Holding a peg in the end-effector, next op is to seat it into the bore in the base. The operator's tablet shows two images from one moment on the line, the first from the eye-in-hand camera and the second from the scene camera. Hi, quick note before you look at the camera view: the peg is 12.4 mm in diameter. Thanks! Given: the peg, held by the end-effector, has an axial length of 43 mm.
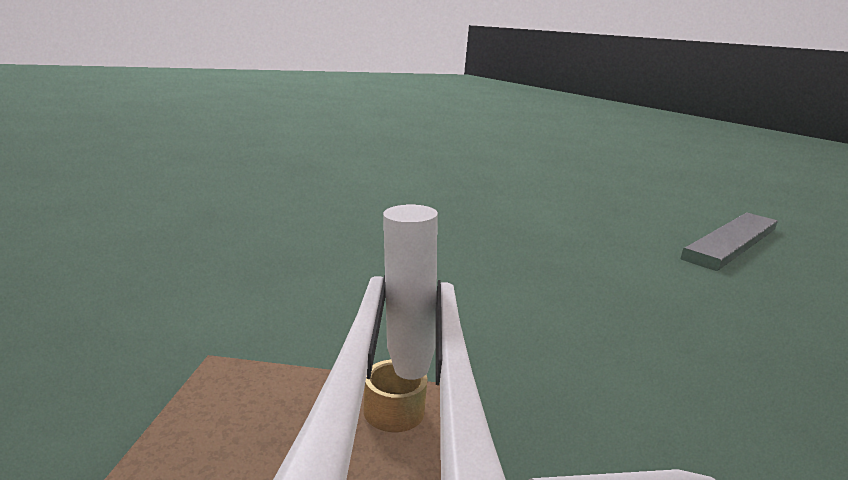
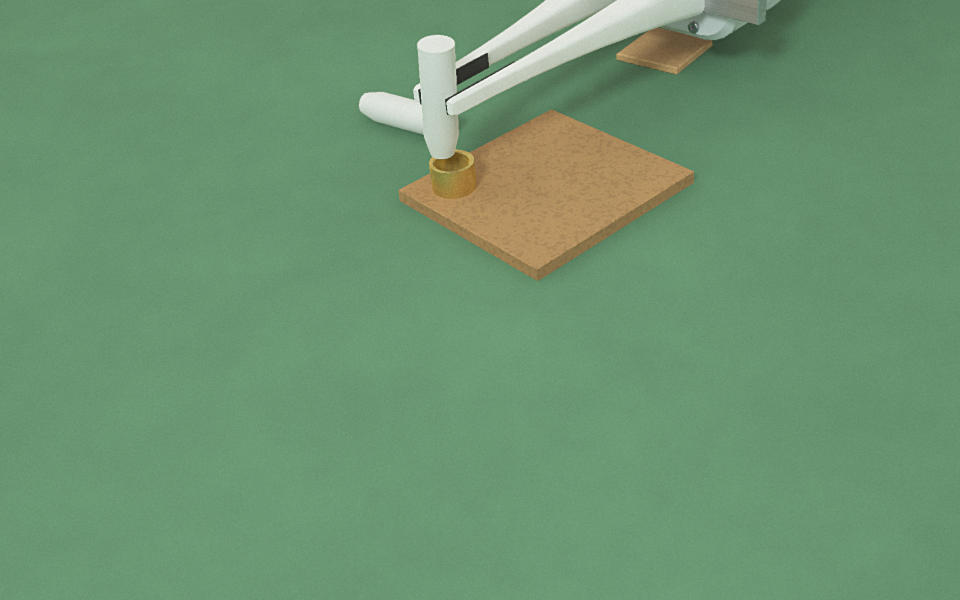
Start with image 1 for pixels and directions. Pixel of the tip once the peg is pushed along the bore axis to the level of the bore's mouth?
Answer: [411, 377]

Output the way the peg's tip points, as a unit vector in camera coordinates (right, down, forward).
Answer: [0.00, 0.93, 0.37]

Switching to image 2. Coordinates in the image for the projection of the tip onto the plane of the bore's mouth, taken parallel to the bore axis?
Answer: [443, 158]

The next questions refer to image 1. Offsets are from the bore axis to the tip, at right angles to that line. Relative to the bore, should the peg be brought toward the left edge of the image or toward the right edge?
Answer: It should be brought toward the left edge.

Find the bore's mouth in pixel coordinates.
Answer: [396, 377]

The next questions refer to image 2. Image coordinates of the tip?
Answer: [442, 152]

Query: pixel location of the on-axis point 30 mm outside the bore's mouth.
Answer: [442, 85]

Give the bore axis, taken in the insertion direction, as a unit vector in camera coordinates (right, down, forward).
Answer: [0.08, 0.78, 0.62]

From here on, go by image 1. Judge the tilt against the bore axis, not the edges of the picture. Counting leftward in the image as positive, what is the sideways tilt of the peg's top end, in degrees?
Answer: 4.1°

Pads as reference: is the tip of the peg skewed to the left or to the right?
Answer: Right

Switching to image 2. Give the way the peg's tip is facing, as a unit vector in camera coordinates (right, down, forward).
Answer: [0.03, 0.76, 0.65]

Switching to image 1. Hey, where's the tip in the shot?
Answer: [411, 369]

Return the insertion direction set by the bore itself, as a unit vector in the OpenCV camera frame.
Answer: [-0.07, 0.93, 0.37]

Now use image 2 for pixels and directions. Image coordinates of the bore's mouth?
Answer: [451, 161]

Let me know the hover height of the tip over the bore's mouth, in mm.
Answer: 2.5

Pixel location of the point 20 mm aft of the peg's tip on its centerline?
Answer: [439, 103]
